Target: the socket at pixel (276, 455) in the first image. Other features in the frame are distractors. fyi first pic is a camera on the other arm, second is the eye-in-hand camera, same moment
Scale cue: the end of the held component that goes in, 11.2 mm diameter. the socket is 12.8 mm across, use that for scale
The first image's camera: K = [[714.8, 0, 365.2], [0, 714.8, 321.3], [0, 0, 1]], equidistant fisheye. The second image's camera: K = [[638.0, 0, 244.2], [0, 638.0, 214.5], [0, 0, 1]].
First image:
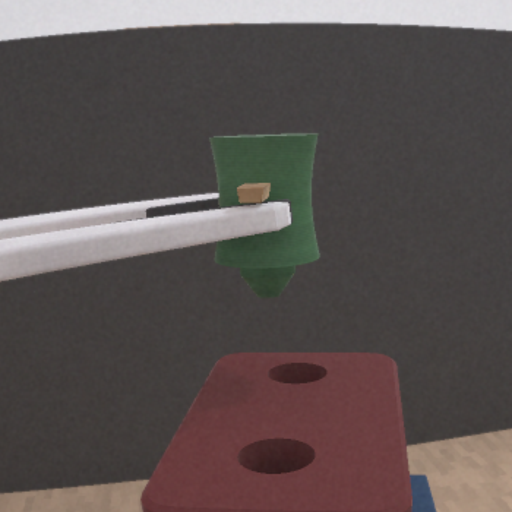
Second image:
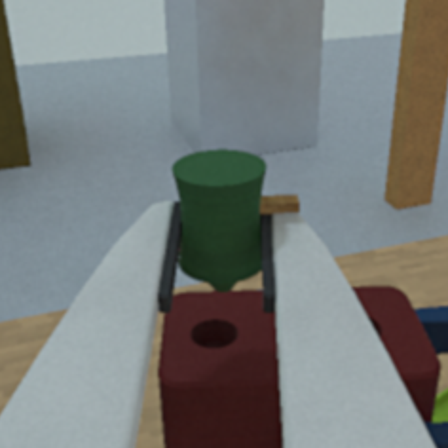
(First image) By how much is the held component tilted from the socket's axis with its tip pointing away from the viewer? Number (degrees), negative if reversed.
0
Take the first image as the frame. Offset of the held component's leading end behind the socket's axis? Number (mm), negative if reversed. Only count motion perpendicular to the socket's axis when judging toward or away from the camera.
36
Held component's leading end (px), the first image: (268, 295)
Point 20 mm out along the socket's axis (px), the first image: (270, 338)
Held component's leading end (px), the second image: (223, 287)
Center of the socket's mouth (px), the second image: (358, 328)
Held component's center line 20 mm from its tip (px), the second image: (220, 214)
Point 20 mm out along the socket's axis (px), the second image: (363, 263)
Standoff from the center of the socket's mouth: 18 mm
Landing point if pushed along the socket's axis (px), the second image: (224, 345)
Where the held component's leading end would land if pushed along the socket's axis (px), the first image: (271, 377)
